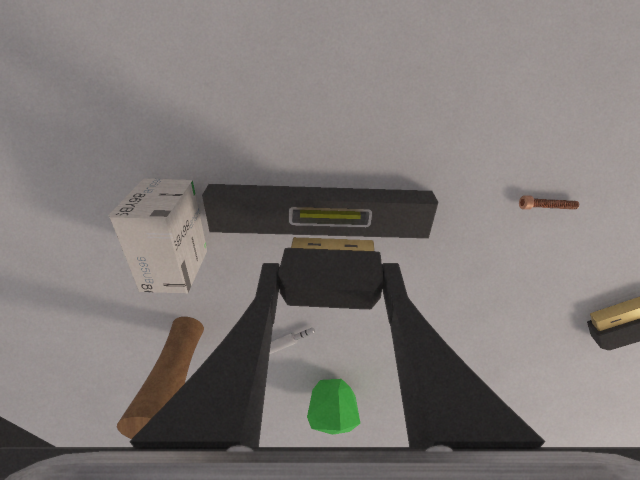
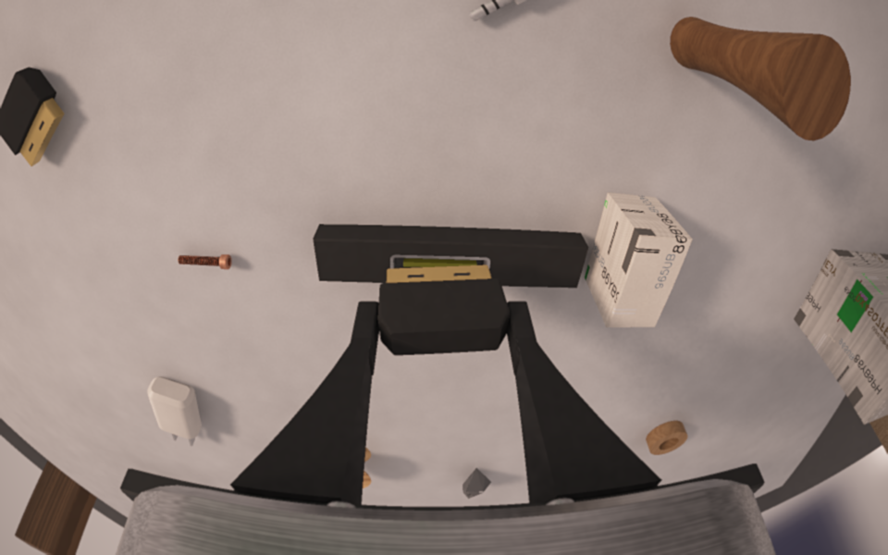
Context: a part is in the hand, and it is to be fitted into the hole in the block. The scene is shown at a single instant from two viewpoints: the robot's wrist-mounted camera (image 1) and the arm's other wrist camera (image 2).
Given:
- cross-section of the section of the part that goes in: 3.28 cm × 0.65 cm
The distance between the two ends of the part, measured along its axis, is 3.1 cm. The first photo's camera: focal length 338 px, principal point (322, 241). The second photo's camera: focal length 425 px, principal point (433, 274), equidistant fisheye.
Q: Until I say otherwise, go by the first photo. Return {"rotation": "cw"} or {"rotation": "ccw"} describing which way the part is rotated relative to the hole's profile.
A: {"rotation": "ccw"}
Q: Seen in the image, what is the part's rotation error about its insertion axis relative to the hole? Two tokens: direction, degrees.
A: anticlockwise 2
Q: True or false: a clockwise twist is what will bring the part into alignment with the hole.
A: True
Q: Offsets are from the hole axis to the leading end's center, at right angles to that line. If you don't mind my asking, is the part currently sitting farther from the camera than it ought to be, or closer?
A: farther
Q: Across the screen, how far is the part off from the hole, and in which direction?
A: 1 mm to the right
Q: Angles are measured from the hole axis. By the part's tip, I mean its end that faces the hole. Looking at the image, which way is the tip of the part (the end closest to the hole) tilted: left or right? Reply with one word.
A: right
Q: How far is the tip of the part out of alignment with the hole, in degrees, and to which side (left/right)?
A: 4 degrees, right
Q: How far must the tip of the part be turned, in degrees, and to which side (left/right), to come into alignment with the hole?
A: 4 degrees, left
